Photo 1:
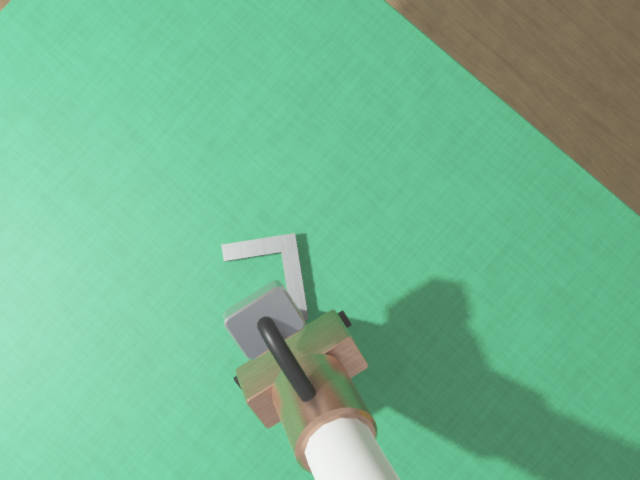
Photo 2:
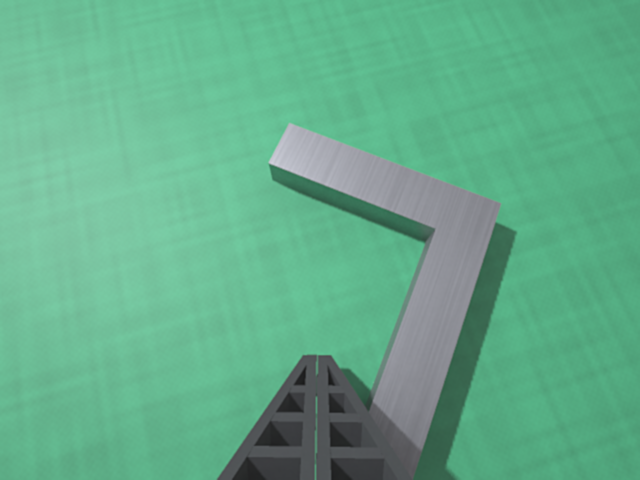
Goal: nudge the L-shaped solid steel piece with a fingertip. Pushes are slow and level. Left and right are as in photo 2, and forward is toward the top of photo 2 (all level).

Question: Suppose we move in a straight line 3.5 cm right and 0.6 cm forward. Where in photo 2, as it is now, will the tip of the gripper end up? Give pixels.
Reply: [433, 343]

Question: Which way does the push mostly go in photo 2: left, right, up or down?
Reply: right

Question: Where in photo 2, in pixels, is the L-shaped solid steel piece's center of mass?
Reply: [398, 262]

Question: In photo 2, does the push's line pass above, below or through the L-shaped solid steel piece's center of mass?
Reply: Below it

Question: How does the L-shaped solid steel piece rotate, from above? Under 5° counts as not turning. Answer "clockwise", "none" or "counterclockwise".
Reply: counterclockwise
